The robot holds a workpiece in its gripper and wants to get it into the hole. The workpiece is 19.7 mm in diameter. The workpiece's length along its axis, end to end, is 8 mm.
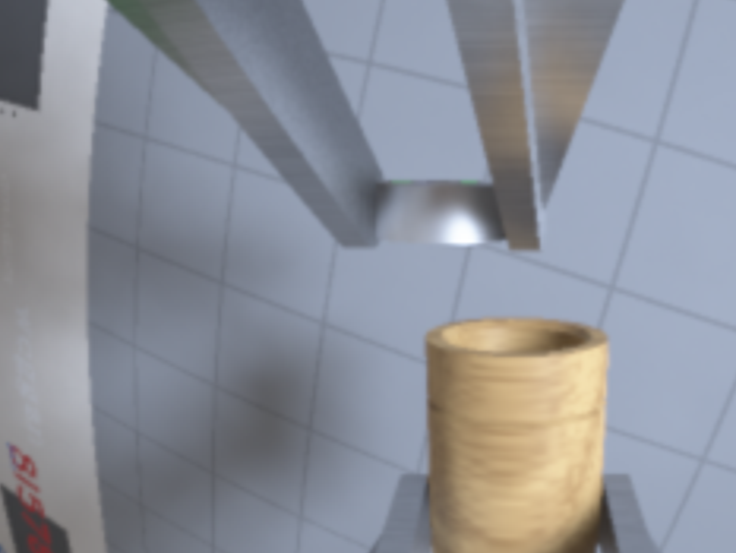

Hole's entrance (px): (516, 334)
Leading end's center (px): (444, 236)
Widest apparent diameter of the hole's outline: 137 px
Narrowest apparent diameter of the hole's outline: 30 px
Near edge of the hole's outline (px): (520, 351)
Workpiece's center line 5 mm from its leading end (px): (444, 201)
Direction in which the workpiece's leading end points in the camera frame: [-0.02, 0.99, 0.16]
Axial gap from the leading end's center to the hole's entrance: 14.9 mm
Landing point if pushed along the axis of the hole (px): (444, 338)

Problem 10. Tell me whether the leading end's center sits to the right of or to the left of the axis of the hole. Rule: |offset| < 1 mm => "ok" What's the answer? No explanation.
Left

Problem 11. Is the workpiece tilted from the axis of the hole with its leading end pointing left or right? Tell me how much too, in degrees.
0 degrees

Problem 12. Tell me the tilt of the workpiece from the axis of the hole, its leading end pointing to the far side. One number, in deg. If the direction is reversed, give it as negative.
1
